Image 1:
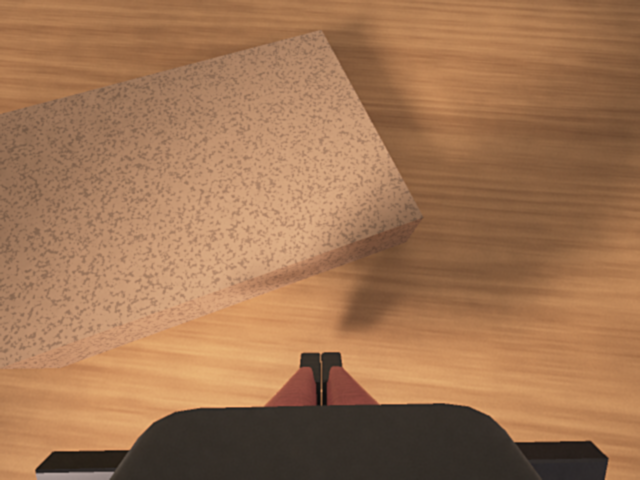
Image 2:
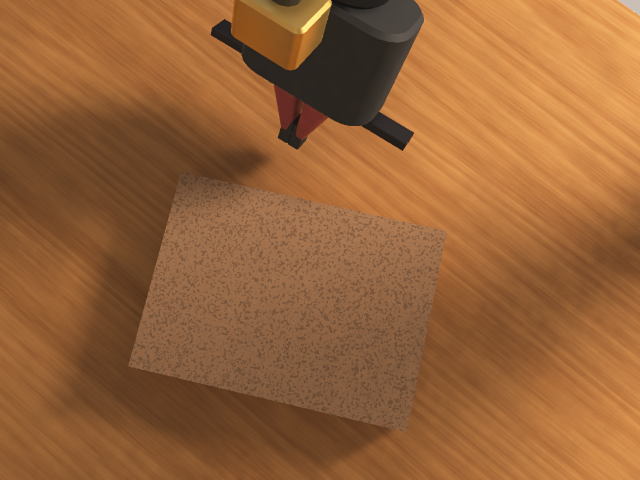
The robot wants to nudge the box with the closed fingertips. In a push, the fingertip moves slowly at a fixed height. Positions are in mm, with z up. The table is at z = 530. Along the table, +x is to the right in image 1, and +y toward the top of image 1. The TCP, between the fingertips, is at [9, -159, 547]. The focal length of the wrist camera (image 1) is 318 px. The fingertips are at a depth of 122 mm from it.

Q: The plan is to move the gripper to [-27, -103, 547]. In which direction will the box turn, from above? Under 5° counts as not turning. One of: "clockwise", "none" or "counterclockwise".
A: none
